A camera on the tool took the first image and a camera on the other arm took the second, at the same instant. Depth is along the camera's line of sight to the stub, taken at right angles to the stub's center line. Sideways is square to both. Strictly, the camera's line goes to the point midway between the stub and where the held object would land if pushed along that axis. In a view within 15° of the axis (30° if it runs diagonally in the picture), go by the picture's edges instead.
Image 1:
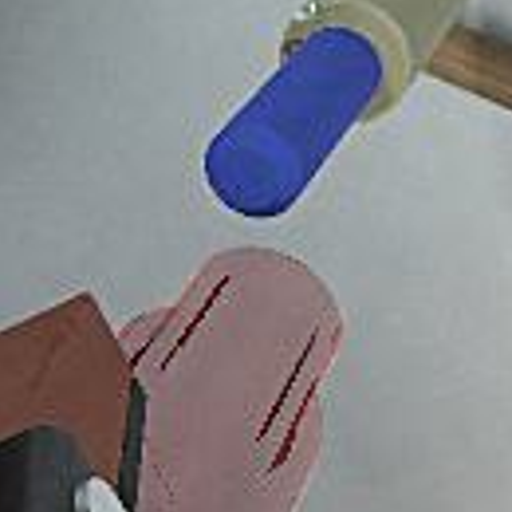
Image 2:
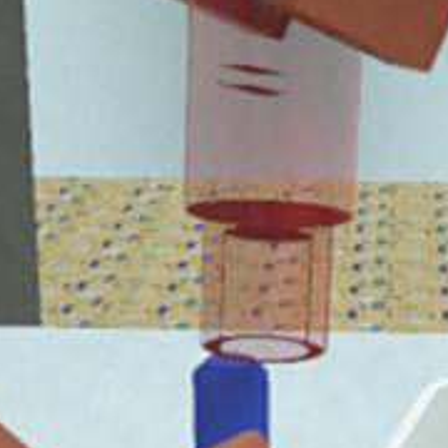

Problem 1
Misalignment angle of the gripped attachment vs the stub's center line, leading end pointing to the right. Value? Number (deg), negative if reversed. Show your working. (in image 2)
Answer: Leading end at [263, 348]
30 mm back along its center line: [275, 56]
If it were straight, that would be at [260, 57]
The difference has a component of 14.3 px to the right
At about 10.05 px/mm, that's 14.3 / 10.05 = 1.4 mm
Its back end leans asin(1.4 / 30) = 3° that way, so its leading end points to the left
Answer: -3

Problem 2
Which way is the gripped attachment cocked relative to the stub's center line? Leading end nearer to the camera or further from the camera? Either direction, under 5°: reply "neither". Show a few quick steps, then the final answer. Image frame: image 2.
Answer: Leading end at [263, 348]
30 mm back along its center line: [275, 56]
If it were straight, that would be at [260, 57]
The difference has a component of 1.9 px further from the camera
At about 1.44 px/mm, that's 1.9 / 1.44 = 1.3 mm
Its back end leans asin(1.3 / 30) = 2° that way, so its leading end points nearer to the camera
Answer: neither

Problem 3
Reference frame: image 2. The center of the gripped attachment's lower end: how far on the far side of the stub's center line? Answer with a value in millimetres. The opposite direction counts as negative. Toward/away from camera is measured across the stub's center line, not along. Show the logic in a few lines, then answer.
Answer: Image 2: leading end at [263, 348], stub at [230, 359]
Image 1: leading end at [262, 318], stub at [246, 179]
Let g be the gap along the axis, d the offset away from image 2's camera, and s the offset to the right in image 2
s ≈ 3.6 mm
In image 2 it looks 1.1 mm out along the axis: 0.96 g + 0.28 d = 1.1
In image 1 it looks 7.9 mm out along the axis: 0.54 g - 0.72 d - 0.44 s = 7.9
Solving: g = 4.1 mm, d = -10.1 mm
Answer: -10.1
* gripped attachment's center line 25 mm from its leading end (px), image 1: [153, 497]
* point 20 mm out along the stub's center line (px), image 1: [146, 298]
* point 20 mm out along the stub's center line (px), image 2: [227, 178]
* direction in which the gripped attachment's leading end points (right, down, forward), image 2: [-0.06, 0.94, 0.33]
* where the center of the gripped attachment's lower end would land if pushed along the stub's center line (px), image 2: [264, 386]
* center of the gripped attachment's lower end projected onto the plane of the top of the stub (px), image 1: [278, 294]

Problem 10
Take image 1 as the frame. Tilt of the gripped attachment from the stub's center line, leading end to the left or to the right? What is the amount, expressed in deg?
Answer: left, 1°
